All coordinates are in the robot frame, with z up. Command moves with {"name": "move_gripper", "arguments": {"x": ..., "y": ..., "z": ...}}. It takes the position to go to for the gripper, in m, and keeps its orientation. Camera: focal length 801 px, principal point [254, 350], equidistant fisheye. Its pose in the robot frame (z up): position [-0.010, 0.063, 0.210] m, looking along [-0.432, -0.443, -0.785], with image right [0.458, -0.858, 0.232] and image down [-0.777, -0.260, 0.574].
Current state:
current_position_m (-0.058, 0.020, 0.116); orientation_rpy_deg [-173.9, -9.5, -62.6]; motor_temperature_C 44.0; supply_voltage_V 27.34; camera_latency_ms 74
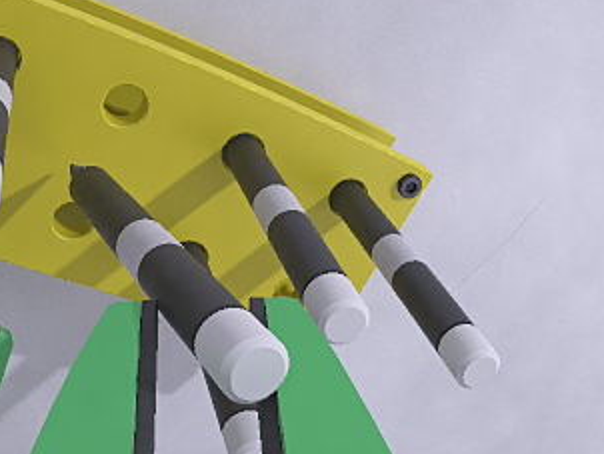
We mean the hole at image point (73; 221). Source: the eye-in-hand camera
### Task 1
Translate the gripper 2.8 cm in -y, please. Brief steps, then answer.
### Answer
Now at (-0.058, 0.020, 0.116)
Move by (0.000, -0.028, 0.000)
x: -0.058 + 0.000 = -0.058
y: 0.020 - 0.028 = -0.008
z: 0.116 + 0.000 = 0.116
So: {"name": "move_gripper", "arguments": {"x": -0.058, "y": -0.008, "z": 0.116}}
